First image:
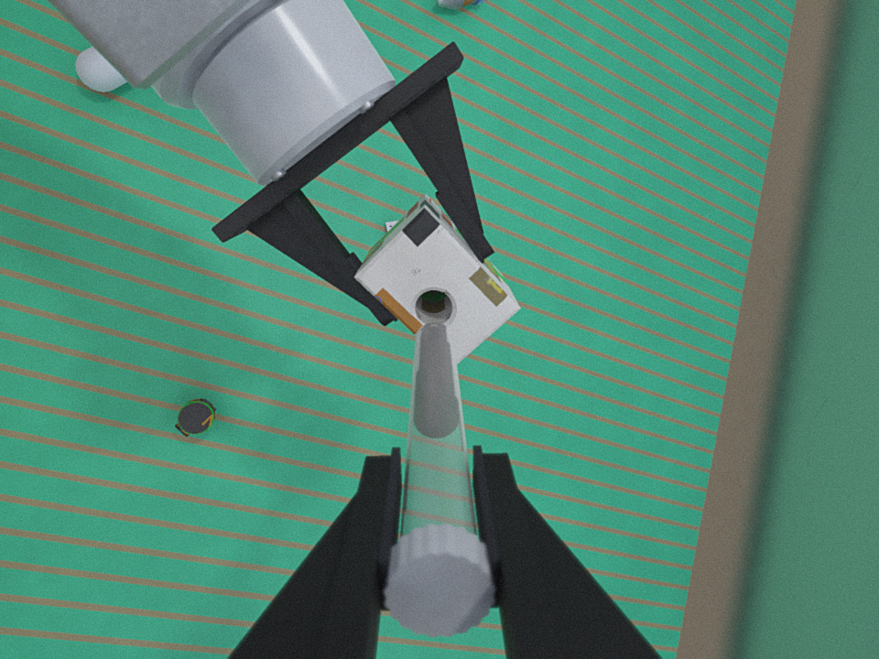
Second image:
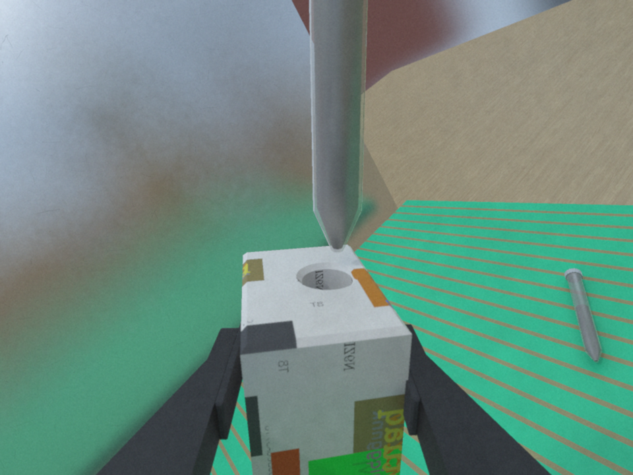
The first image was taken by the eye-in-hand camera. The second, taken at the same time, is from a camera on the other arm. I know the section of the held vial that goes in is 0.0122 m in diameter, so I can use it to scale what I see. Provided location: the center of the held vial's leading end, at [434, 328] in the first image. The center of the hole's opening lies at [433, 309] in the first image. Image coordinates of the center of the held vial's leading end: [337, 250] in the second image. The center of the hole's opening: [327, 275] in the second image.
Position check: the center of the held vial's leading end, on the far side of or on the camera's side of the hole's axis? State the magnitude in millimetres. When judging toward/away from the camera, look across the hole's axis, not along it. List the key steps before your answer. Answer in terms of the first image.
The first image: tip at [434, 328], hole at [433, 309]
The second image: tip at [337, 250], hole at [327, 275]
Let g be the gap along the axis, d the offset away from the first image's camera, and s the offset to the right in the first image
s ≈ 0.1 mm
In the first image it looks 6.4 mm out along the axis: 0.3 g + 0.95 d = 6.4
In the second image it looks 6.4 mm out along the axis: 0.9 g + 0.37 d + 0.23 s = 6.4
Solving: g = 5.0 mm, d = 5.2 mm
=> Far side, 5.2 mm
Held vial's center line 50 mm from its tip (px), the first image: [435, 397]
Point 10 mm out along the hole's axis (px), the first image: [433, 318]
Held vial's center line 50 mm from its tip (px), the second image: [338, 34]
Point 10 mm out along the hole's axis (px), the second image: [327, 238]
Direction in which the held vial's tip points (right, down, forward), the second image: [0.02, 0.94, 0.35]
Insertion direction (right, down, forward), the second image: [0.02, 0.94, 0.35]
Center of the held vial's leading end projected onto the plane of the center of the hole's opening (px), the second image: [337, 267]
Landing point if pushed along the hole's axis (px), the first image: [434, 323]

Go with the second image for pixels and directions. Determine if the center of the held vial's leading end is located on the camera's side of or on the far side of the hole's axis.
Far side

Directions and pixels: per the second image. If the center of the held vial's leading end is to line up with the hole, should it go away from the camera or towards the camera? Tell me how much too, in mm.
Towards, 4.5 mm

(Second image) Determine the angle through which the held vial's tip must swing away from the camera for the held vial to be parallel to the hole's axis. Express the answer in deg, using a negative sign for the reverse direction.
0

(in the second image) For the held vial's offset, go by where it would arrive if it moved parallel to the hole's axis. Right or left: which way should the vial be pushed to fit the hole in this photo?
It should be pushed to the left.
